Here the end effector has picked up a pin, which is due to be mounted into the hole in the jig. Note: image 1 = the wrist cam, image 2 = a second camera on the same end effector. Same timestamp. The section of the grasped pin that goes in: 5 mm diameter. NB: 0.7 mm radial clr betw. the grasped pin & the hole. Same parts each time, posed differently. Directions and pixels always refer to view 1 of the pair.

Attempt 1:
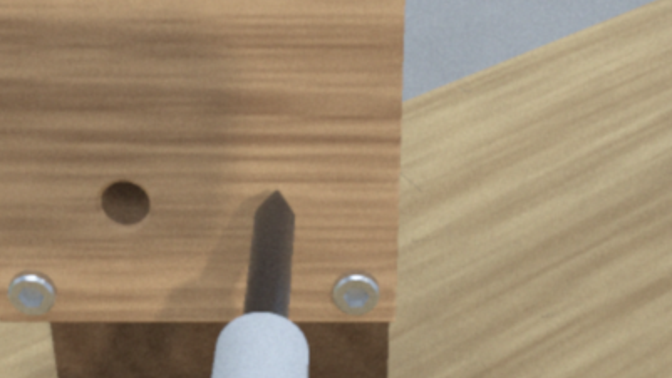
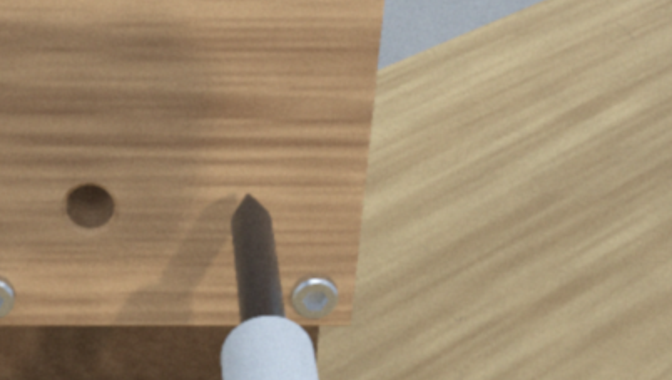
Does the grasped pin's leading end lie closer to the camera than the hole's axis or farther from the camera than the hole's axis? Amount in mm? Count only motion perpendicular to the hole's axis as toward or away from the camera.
Closer, 8.5 mm
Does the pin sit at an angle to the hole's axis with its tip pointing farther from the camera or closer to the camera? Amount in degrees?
Farther, 3°
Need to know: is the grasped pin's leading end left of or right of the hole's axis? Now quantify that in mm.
Right, 18.8 mm
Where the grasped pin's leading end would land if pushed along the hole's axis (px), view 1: [278, 171]
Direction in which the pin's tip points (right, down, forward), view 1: [0.01, -0.57, 0.82]
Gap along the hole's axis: 5.6 mm

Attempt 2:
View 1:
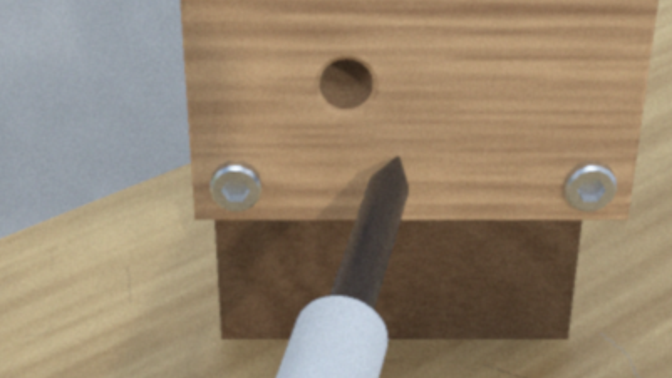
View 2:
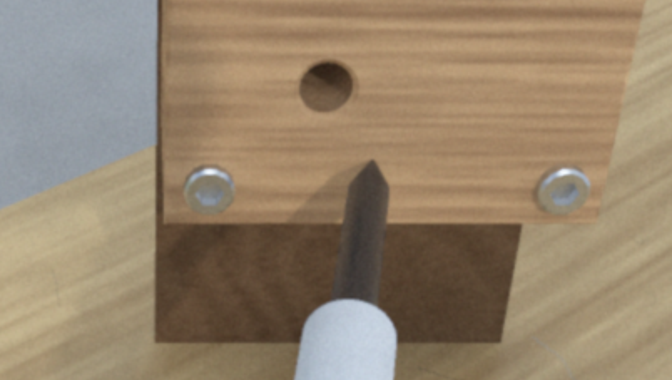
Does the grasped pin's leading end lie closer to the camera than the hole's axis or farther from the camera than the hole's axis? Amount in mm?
Farther, 9.7 mm
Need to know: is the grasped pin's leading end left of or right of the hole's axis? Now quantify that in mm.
Right, 5.8 mm
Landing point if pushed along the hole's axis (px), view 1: [397, 157]
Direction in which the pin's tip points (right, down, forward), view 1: [0.18, -0.62, 0.76]
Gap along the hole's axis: 0.2 mm

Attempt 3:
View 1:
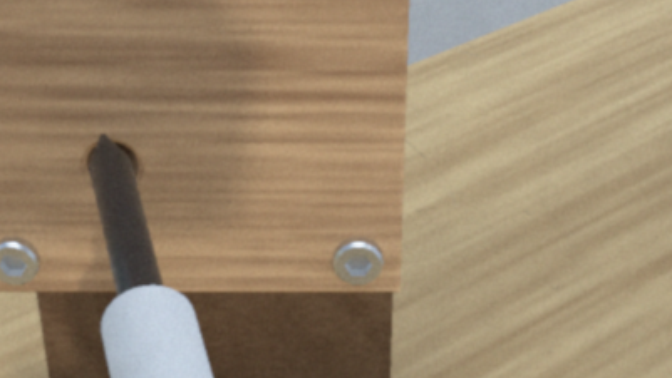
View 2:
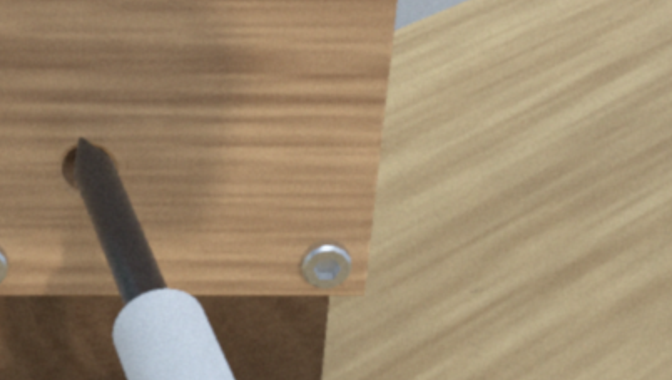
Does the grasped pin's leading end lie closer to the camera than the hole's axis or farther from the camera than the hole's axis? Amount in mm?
Closer, 4.0 mm
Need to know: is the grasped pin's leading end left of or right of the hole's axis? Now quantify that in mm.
Left, 1.9 mm
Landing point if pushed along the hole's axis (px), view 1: [103, 135]
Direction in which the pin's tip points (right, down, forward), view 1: [-0.23, -0.65, 0.73]
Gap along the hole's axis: 0.2 mm

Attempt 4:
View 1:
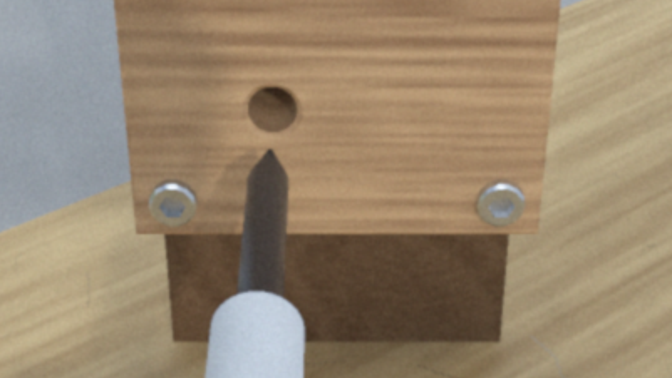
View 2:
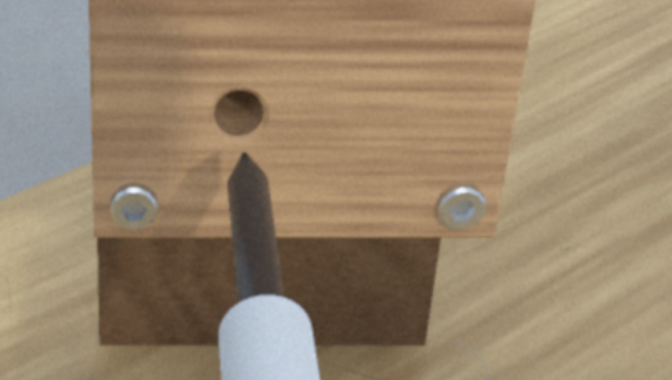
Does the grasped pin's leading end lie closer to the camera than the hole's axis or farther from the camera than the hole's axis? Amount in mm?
Closer, 0.1 mm
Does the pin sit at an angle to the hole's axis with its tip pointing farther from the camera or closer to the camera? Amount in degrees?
0°
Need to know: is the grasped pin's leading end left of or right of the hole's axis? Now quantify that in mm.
Right, 0.1 mm
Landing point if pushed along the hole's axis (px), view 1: [273, 111]
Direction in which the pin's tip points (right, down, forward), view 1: [0.00, -0.63, 0.77]
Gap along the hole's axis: 10.7 mm

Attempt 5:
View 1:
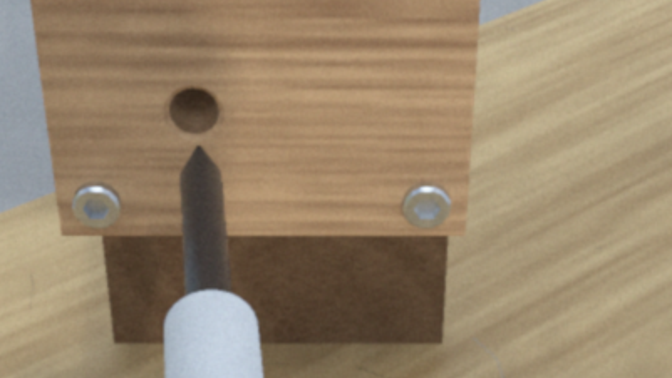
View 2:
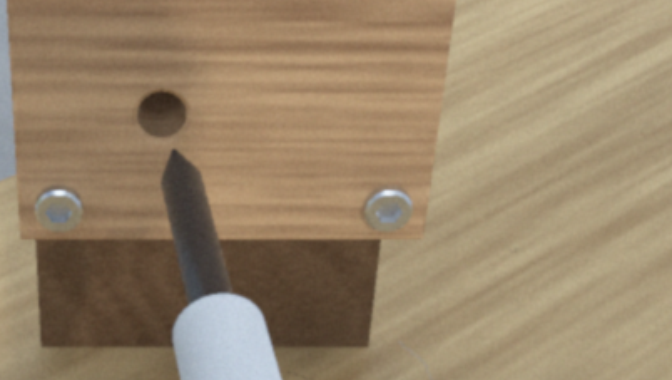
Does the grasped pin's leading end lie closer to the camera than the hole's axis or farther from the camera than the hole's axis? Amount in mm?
Closer, 0.7 mm
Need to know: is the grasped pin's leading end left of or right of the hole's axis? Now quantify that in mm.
Right, 1.3 mm
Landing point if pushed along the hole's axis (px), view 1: [204, 110]
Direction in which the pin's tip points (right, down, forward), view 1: [-0.10, -0.64, 0.76]
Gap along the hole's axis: 10.0 mm

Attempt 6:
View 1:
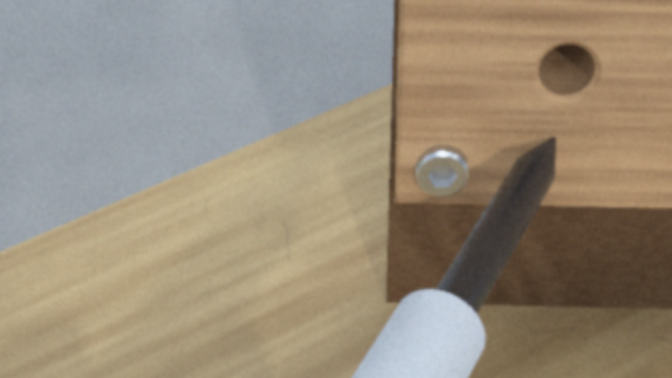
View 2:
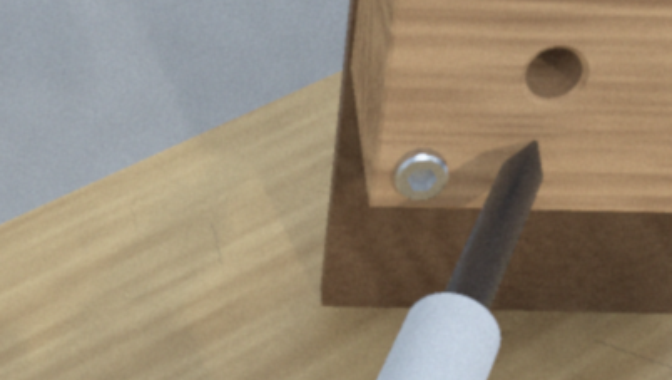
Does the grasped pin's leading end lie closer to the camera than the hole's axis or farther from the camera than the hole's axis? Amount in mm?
Farther, 8.2 mm
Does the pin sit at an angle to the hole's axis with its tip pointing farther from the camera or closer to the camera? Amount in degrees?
Farther, 5°
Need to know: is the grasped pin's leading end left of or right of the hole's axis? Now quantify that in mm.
Left, 2.6 mm
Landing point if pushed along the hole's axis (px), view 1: [553, 138]
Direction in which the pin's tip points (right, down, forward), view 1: [0.39, -0.63, 0.67]
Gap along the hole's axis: 0.3 mm
